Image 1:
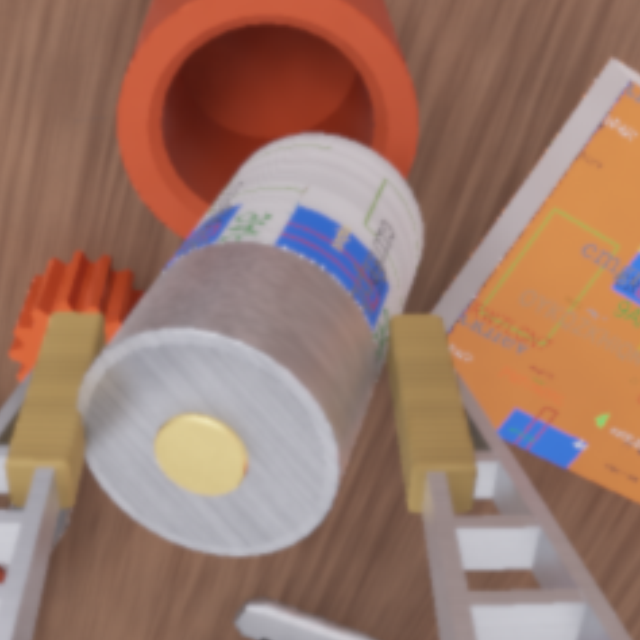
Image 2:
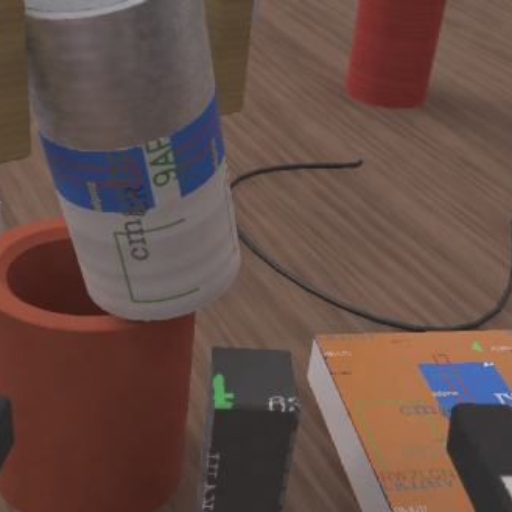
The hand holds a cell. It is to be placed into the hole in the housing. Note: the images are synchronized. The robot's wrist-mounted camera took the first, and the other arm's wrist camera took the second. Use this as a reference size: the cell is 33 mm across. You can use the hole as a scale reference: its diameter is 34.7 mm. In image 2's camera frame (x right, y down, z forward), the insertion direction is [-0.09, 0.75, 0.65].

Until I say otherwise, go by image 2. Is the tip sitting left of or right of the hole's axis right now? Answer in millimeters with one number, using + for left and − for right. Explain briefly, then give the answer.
Tip at [162, 268], hole at [87, 267]
Gap along the axis ≈ 4.7 mm
Pushed straight in, it lands at [161, 288]
Its miss has a component of 75.2 px right
Scale that way ≈ 4.67 px/mm
Offset = 75.2 / 4.67 = 16.1 mm
Answer: -16.1

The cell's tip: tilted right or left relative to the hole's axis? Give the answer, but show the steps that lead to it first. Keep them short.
Tip at [162, 268]
50 mm back along its center line: [109, 34]
If it were straight, that would be at [176, 15]
The difference has a component of 66.6 px left
At about 5.83 px/mm, that's 66.6 / 5.83 = 11.4 mm
Its rear end leans asin(11.4 / 50) = 13° that way, so its tip points right
Answer: Right

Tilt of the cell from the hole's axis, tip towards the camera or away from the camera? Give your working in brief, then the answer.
If it were straight, the cell would be seen about 61° from end-on
It's seen about 52° from end-on
Its rear end leans 61 - 52 = 9° towards the camera, so its tip points away from the camera
Answer: Away

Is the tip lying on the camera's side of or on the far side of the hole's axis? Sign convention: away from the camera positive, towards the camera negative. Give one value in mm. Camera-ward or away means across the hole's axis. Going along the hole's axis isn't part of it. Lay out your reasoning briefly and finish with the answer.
Image 2: tip at [162, 268], hole at [87, 267]
Image 1: tip at [323, 228], hole at [267, 130]
Let g be the gap along the axis, d the offset away from image 2's camera, and s the offset to the right in image 2
s ≈ 16.1 mm
In image 2 it looks 0.2 mm out along the axis: 0.87 g + 0.49 d - 0.02 s = 0.2
In image 1 it looks 15.8 mm out along the axis: 0.38 g - 0.76 d + 0.53 s = 15.8
Solving: g = 4.7 mm, d = -7.2 mm
Answer: -7.2

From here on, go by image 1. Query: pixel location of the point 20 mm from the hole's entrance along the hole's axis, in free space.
[267, 183]

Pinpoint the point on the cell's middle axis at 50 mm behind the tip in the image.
[230, 400]

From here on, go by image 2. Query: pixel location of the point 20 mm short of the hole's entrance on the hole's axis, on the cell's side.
[86, 180]

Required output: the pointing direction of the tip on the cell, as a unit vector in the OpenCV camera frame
[0.13, 0.64, 0.76]

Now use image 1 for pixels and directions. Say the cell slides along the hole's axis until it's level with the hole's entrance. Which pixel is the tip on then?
[322, 215]

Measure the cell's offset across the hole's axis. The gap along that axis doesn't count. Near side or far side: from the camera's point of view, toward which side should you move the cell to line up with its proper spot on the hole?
Near side

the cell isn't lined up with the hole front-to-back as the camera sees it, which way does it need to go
forward, toward the camera
